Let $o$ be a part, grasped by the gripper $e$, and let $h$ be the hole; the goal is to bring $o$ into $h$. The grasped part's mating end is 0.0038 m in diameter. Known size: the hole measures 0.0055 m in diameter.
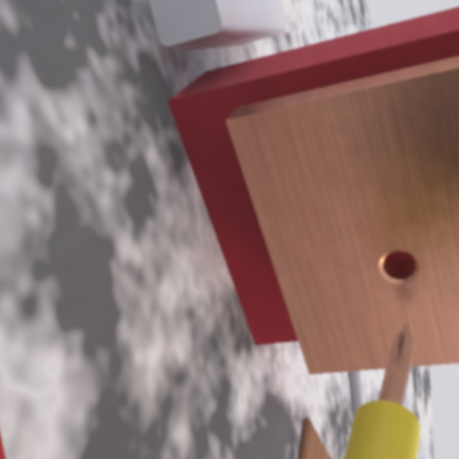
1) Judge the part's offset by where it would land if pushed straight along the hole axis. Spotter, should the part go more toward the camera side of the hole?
Yes
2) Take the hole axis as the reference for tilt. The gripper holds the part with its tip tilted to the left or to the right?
The tip is tilted to the right.
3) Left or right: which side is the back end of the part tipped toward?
Left
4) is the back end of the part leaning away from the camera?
yes
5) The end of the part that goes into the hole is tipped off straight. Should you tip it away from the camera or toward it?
away
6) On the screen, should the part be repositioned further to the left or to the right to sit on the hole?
It should be repositioned further to the left.
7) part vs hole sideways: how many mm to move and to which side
2.6 mm, left
